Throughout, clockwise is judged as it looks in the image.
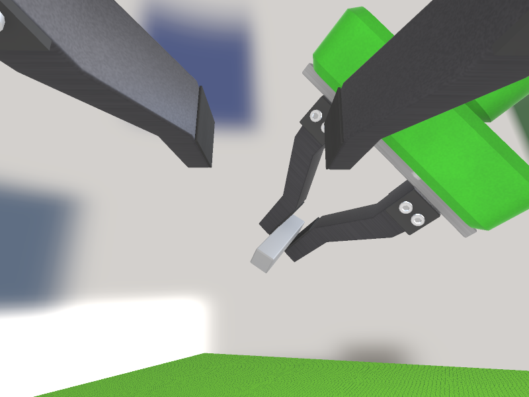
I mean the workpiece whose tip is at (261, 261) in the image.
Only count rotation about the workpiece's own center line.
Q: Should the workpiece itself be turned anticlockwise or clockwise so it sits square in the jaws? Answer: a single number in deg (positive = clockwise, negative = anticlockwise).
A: 18
